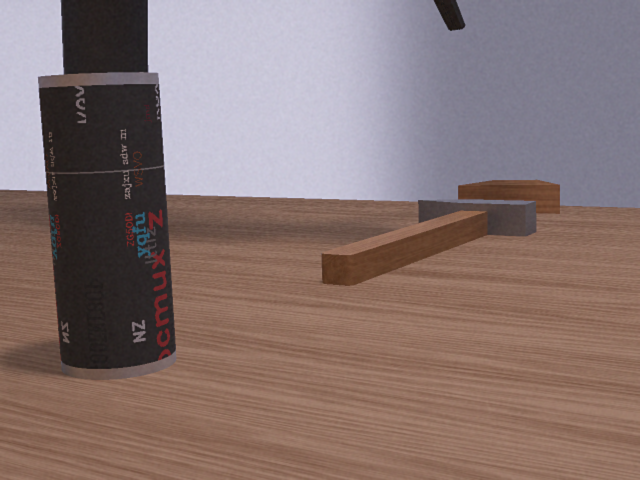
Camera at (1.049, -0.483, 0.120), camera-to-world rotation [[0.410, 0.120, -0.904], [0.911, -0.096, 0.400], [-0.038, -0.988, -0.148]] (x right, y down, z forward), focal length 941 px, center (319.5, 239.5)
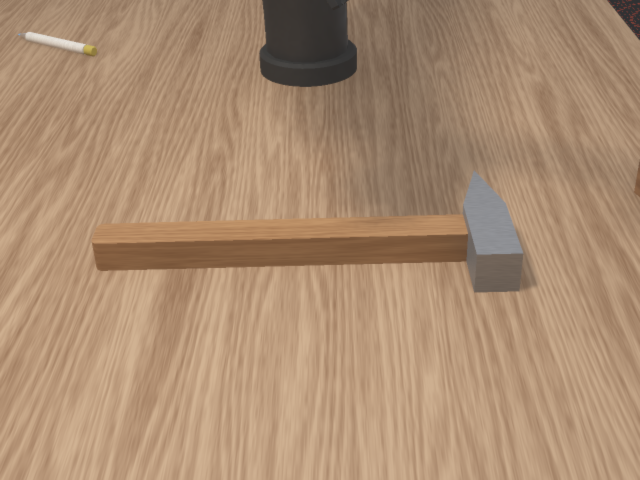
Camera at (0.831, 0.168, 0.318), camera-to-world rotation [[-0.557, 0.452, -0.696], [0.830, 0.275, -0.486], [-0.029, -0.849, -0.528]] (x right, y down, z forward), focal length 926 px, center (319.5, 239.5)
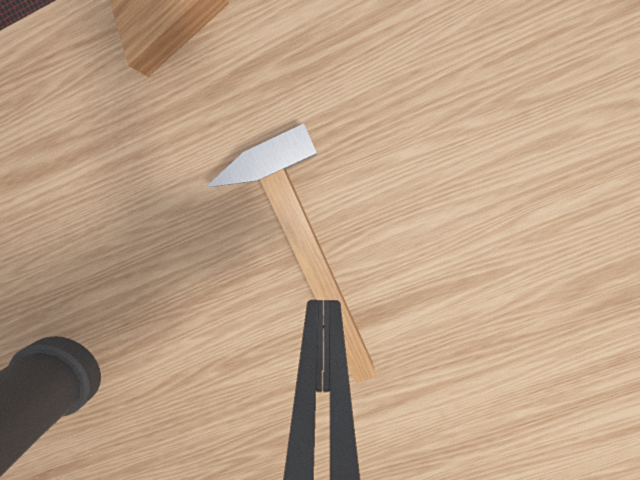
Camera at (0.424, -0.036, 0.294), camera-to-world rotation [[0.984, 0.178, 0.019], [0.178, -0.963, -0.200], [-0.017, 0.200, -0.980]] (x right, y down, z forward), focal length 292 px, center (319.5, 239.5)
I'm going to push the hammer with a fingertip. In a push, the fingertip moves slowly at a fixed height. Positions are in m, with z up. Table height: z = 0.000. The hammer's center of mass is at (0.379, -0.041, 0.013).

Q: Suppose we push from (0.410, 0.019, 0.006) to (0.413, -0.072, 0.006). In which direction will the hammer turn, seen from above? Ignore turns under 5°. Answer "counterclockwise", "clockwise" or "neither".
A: clockwise
